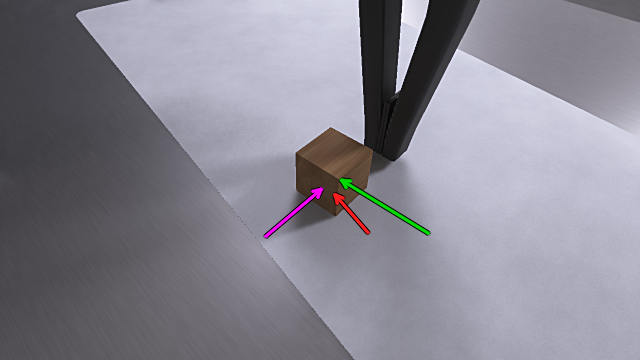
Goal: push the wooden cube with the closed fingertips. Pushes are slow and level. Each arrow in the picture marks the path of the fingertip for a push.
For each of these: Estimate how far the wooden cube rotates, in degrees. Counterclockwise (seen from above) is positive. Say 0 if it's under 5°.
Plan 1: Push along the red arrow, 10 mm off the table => -24
